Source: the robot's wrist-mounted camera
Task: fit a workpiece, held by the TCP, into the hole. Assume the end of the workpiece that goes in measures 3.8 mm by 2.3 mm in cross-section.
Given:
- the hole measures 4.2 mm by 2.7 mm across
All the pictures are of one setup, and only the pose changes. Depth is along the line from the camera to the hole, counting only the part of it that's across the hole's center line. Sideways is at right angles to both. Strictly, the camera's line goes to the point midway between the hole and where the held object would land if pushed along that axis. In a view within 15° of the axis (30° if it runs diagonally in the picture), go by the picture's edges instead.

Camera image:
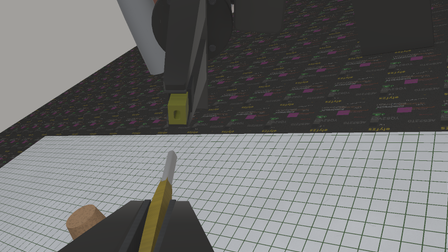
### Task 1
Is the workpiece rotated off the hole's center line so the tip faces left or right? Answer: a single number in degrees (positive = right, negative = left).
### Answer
+1
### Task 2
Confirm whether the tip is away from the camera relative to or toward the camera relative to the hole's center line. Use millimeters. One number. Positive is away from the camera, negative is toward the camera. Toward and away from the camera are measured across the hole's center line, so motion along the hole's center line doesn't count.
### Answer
+1.1
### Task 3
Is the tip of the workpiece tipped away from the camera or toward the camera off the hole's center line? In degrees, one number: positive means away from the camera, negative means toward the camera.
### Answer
-2
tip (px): [172, 154]
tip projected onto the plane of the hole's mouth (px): [180, 118]

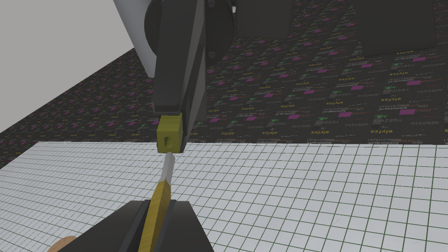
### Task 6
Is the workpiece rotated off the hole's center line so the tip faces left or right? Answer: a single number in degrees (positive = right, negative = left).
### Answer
0
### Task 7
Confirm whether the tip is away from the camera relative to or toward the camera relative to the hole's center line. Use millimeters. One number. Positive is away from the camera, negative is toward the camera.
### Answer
+4.9
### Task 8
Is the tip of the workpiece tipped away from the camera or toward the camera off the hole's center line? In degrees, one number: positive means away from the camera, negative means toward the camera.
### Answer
0
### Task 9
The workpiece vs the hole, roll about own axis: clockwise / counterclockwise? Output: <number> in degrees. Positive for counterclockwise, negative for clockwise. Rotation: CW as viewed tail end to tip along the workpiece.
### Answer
+26
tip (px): [170, 156]
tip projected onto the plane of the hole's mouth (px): [171, 154]

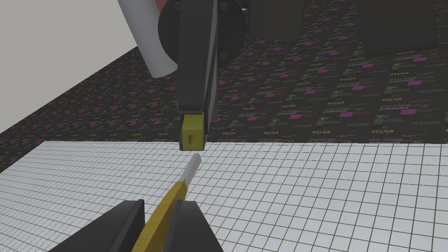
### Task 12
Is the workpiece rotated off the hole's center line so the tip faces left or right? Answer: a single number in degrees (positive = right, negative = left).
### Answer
+15
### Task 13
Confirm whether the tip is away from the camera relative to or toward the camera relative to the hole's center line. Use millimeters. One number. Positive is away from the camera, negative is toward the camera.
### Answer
+2.2
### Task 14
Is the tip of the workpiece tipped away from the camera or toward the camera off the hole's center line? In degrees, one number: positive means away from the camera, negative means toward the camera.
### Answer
-2
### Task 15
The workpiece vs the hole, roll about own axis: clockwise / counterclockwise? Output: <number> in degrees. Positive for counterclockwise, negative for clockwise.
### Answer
+17
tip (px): [197, 157]
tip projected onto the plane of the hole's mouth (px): [198, 146]

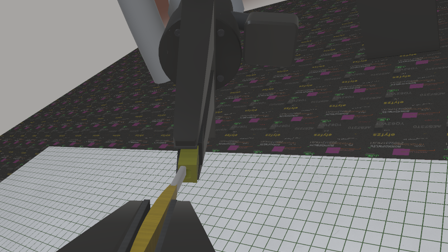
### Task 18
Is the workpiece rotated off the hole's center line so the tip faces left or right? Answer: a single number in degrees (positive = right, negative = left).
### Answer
+8
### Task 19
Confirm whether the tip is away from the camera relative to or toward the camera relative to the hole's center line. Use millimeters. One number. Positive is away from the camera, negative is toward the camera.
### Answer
-9.7
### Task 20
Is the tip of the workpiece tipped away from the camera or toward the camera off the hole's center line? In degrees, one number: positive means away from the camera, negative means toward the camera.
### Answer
+12
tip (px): [183, 170]
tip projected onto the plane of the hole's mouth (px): [185, 153]

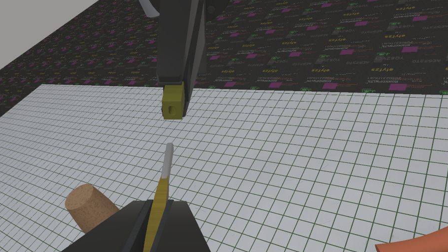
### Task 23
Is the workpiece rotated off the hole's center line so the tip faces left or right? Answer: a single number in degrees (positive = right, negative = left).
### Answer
0
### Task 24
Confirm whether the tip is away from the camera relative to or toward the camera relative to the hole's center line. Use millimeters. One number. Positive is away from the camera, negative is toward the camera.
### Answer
-0.5
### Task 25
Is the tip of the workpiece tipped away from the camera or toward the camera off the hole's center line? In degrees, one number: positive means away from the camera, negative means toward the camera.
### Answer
0
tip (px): [170, 146]
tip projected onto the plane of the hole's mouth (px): [175, 110]

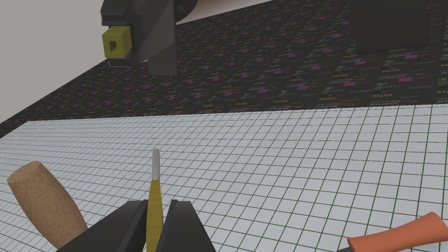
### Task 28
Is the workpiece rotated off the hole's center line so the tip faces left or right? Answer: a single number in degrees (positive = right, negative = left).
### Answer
-9
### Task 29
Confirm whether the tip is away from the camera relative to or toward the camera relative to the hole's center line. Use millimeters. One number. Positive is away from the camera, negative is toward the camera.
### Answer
+16.4
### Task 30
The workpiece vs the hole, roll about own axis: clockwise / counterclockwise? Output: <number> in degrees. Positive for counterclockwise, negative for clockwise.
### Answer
+1
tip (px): [156, 152]
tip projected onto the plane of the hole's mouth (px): [166, 115]

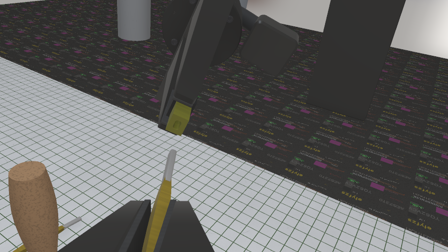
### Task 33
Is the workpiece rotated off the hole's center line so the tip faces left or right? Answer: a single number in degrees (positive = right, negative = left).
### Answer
-1
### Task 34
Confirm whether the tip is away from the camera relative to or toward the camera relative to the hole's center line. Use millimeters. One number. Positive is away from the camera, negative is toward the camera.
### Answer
-5.8
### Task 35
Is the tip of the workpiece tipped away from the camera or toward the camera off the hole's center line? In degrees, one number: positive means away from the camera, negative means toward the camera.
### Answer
-2
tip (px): [172, 153]
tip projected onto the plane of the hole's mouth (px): [182, 114]

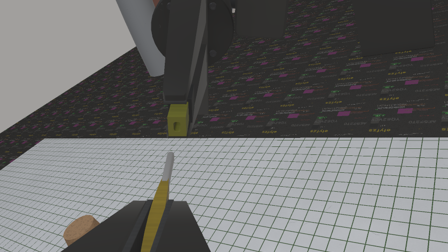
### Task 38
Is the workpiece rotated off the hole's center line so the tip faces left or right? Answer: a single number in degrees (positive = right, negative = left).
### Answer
0
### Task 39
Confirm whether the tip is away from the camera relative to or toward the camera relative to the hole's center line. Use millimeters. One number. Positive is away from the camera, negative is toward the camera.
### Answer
0.0
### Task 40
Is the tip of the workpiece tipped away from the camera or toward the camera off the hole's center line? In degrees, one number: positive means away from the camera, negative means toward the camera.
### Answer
0
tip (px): [170, 156]
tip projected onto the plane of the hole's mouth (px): [177, 126]
